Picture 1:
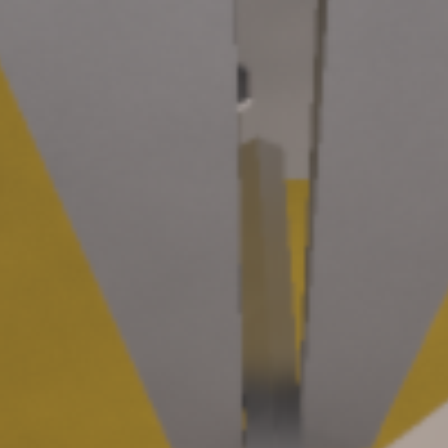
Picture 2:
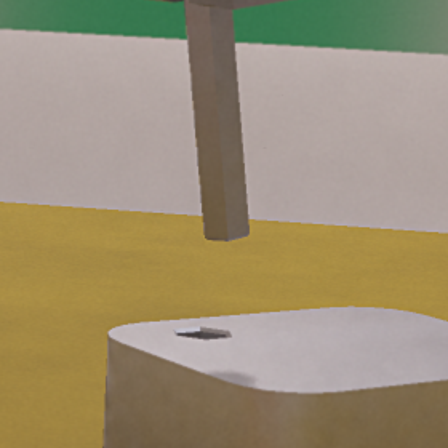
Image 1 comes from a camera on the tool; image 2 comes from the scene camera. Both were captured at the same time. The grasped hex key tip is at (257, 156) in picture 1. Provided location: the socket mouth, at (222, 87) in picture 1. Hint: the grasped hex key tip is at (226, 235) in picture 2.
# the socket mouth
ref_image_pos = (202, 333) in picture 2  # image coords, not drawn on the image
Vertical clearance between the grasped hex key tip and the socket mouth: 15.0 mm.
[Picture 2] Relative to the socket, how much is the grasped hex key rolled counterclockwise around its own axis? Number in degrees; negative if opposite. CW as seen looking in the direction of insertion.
-2

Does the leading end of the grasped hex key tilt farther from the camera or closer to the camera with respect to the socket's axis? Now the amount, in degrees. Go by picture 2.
farther, 7 deg

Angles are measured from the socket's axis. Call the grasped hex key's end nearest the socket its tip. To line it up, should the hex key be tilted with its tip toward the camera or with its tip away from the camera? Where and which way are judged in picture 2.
Tilt it 7° with its tip toward the camera.

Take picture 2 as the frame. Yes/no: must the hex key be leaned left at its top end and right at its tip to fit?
no

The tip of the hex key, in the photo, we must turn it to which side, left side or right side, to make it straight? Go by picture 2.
left

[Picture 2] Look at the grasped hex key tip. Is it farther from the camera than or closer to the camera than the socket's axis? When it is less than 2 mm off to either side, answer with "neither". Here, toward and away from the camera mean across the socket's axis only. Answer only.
closer

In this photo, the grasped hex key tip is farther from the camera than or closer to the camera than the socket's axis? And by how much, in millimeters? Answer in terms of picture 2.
closer, 3.5 mm

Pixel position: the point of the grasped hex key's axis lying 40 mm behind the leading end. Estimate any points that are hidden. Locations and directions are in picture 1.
(272, 425)

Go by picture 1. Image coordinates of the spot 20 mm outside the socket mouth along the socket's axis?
(221, 183)

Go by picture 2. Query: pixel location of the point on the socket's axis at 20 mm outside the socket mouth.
(210, 196)

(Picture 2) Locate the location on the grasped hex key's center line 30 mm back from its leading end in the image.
(209, 25)

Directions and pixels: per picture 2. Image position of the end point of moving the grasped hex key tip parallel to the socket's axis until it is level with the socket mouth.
(221, 339)

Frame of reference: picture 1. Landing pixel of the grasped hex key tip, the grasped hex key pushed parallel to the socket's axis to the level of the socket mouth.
(255, 85)

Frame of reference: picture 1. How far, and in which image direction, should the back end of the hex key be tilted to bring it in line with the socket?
2° to the left

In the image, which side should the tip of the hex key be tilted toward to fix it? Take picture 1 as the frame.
Right
